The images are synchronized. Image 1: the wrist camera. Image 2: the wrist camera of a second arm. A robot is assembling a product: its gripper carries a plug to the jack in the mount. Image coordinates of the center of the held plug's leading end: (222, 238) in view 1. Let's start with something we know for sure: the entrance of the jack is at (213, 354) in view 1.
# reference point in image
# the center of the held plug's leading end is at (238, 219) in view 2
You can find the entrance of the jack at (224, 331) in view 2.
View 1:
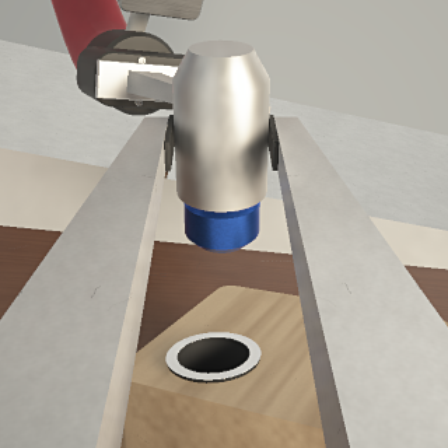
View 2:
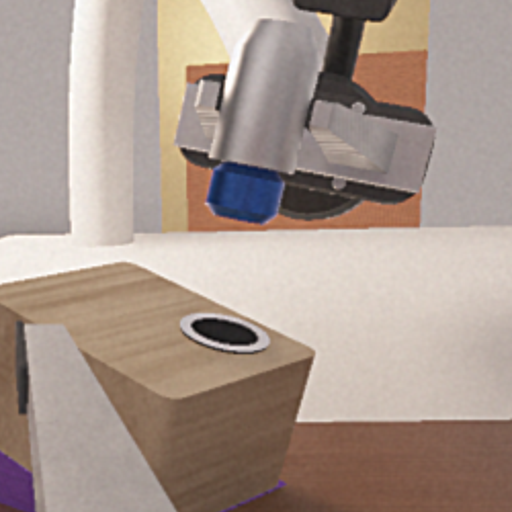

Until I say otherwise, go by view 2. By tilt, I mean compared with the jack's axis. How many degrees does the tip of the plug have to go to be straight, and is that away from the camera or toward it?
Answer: 14°, away from the camera

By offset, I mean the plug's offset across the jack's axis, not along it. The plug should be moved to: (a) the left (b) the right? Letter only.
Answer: b
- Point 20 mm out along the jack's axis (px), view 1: (210, 282)
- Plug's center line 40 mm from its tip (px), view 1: (221, 87)
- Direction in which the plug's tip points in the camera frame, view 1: [-0.02, 0.90, 0.43]
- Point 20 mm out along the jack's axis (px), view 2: (241, 262)
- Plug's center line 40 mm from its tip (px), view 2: (275, 61)
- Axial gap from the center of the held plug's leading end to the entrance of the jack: 3.12 cm
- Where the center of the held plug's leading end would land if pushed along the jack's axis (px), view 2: (212, 329)
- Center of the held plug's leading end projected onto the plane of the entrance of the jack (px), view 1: (226, 352)
